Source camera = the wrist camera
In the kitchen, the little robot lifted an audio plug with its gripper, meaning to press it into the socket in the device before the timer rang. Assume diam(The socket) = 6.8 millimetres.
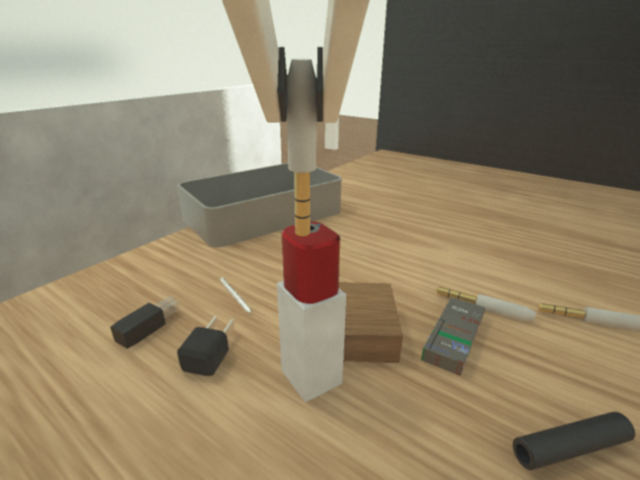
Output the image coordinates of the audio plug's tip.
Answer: (302, 234)

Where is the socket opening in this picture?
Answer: (308, 228)

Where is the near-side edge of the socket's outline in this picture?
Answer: (308, 231)

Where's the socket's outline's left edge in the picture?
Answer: (301, 228)

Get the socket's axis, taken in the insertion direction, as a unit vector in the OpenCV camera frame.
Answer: [0.00, 0.88, 0.47]

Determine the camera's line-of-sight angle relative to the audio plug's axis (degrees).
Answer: 62.4°

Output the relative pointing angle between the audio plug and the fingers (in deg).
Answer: 42.1°

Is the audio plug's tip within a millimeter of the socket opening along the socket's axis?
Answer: no

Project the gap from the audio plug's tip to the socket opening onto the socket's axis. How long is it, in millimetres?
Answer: 7.1 mm

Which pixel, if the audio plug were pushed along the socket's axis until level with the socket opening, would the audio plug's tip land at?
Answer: (302, 248)

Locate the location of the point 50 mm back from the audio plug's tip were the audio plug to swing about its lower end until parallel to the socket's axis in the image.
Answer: (300, 115)

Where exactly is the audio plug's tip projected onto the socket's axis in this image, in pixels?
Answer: (308, 214)

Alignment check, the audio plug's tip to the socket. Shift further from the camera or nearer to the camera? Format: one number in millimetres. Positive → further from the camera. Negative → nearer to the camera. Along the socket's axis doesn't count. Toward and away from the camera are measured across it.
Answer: 21.9

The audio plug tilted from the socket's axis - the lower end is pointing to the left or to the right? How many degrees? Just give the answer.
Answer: left, 0.5°

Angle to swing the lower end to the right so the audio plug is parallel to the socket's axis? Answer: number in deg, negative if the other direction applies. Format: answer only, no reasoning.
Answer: 0.5

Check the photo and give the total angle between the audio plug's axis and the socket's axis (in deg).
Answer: 1.9°
